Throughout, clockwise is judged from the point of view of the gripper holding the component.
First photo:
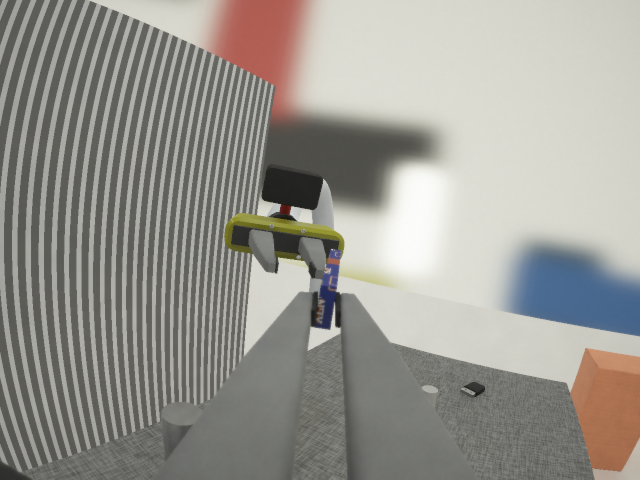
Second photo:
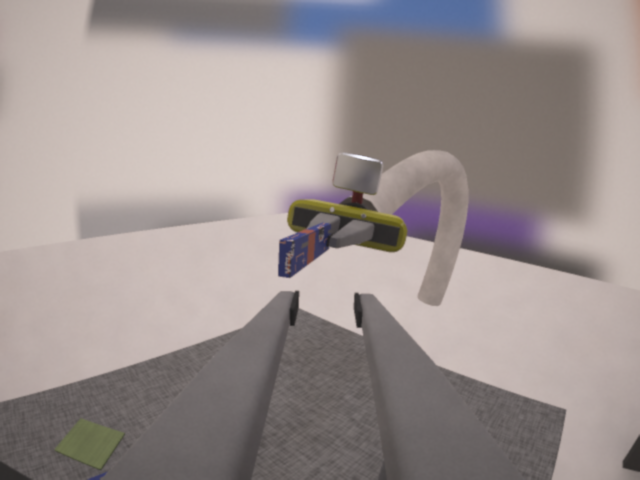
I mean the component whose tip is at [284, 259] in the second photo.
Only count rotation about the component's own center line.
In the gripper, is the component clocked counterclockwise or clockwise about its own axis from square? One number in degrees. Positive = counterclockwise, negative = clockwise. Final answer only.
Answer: -6
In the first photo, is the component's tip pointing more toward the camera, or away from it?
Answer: Away
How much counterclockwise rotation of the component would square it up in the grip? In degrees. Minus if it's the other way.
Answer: +6
